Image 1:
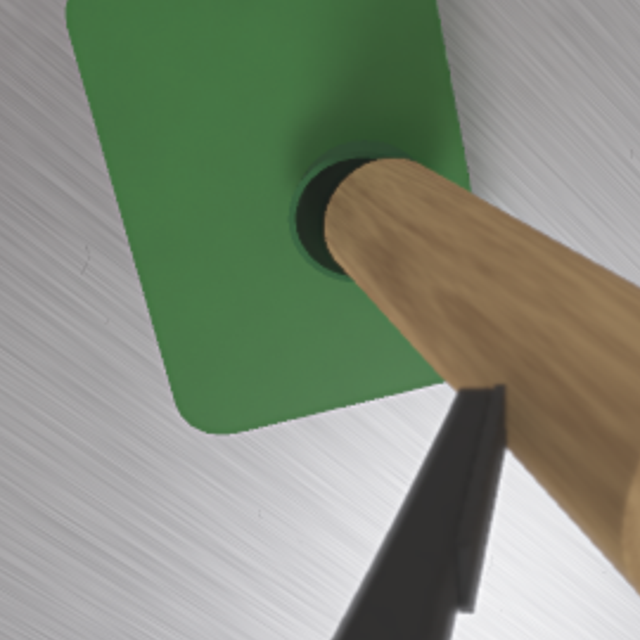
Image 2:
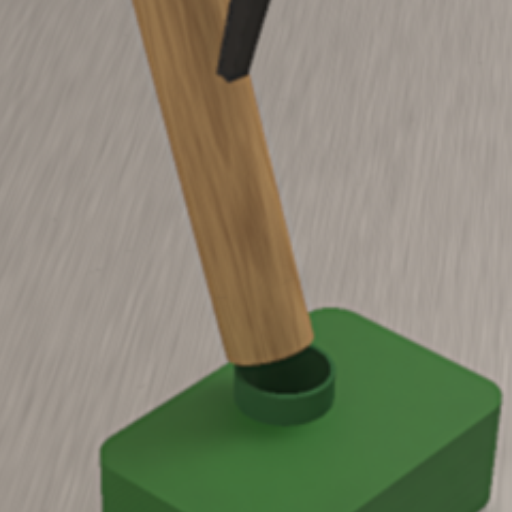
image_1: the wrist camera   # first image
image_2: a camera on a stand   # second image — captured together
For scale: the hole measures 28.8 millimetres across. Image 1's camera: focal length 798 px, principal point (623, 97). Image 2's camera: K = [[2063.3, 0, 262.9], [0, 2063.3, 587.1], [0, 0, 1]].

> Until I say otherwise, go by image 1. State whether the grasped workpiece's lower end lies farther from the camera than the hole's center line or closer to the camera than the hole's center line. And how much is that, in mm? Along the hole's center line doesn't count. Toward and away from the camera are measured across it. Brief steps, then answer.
Image 1: tip at (388, 219), hole at (361, 218)
Image 2: tip at (269, 346), hole at (284, 367)
Let g be the gap along the axis, d the offset away from image 1's camera, and s the offset to the right in image 1
s ≈ 5.8 mm
In image 1 it looks -1.0 mm out along the axis: 0.33 g + 0.94 d - 0.04 s = -1.0
In image 2 it looks 6.5 mm out along the axis: 0.82 g + 0.27 d + 0.51 s = 6.5
Solving: g = 5.2 mm, d = -2.6 mm
So: 2.6 mm closer
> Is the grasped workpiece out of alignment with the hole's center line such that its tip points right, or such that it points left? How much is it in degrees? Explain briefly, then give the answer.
Tip at (388, 219)
50 mm back along its center line: (480, 291)
If it were straight, that would be at (371, 318)
The difference has a component of 101.8 px right
At about 5.97 px/mm, that's 101.8 / 5.97 = 17.1 mm
Its back end leans asin(17.1 / 50) = 20° that way, so its tip points left
So: 20° left
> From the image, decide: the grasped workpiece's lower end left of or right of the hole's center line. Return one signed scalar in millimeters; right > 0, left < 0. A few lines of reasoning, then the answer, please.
Tip at (388, 219), hole at (361, 218)
Gap along the axis ≈ 5.2 mm
Pushed straight in, it lands at (389, 211)
Its miss has a component of 26.2 px right
Scale that way ≈ 4.48 px/mm
Offset = 26.2 / 4.48 = 5.8 mm
So: +5.8
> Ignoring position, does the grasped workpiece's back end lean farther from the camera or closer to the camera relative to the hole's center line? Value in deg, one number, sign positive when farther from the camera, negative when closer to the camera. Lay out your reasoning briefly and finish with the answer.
Tip at (388, 219)
50 mm back along its center line: (480, 291)
If it were straight, that would be at (371, 318)
The difference has a component of 33.0 px closer to the camera
At about 5.6 px/mm, that's 33.0 / 5.6 = 5.9 mm
Its back end leans asin(5.9 / 50) = 7° that way, so its tip points farther from the camera
So: -7
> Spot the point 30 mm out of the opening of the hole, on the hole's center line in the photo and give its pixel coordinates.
(348, 268)
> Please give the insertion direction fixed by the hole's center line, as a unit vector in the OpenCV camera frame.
[-0.23, -0.18, 0.96]
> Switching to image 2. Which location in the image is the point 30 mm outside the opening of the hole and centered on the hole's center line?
(287, 285)
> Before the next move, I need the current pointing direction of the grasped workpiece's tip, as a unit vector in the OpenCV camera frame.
[0.24, 0.87, 0.43]
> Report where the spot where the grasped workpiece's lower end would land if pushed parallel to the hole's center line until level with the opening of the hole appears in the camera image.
(269, 359)
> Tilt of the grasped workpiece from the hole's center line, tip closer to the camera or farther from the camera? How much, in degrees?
15° closer
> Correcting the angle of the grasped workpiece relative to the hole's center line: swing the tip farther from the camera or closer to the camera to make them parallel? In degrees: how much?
15° farther
